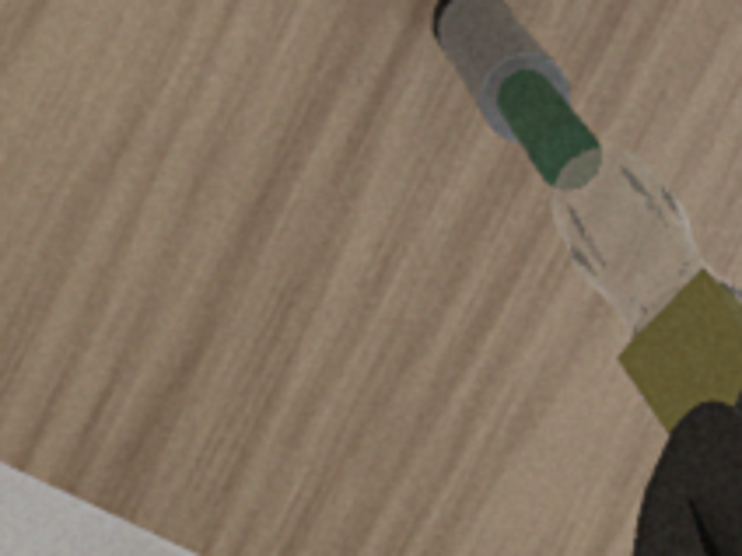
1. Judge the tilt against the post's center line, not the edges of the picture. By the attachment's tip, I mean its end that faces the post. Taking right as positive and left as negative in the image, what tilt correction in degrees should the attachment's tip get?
-2°

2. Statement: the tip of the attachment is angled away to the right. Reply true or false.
true

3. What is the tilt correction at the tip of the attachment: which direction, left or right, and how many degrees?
Left, 2°

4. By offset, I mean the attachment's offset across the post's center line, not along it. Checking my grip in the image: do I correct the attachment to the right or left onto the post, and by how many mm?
Left, 2 mm

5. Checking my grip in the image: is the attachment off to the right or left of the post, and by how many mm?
Right, 2 mm

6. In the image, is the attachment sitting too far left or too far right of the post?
Right

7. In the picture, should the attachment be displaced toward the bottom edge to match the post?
No

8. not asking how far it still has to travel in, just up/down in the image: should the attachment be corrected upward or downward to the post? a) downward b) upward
b
